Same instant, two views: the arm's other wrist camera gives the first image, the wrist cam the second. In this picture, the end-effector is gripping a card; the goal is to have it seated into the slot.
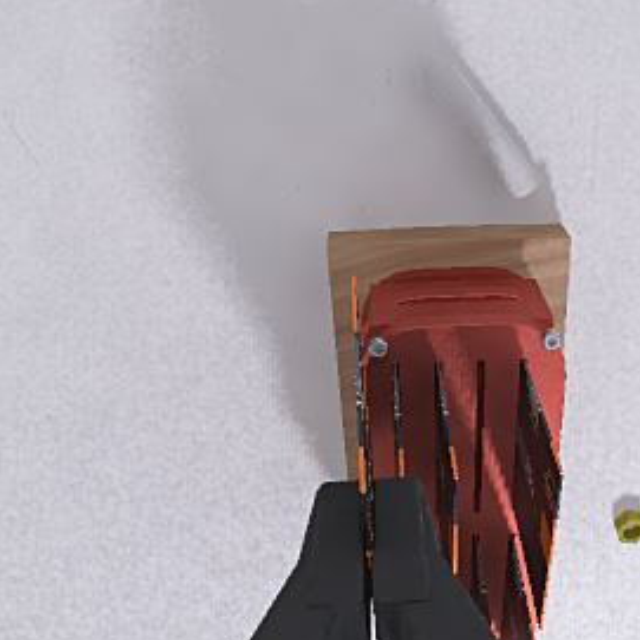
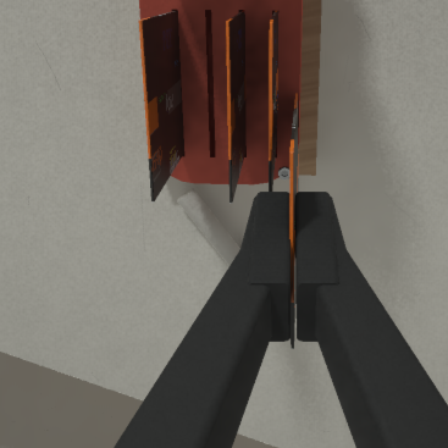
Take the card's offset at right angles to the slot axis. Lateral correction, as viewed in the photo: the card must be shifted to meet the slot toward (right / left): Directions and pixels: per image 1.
Right
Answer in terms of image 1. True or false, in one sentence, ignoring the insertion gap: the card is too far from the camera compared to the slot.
False, it is not too far from the camera.
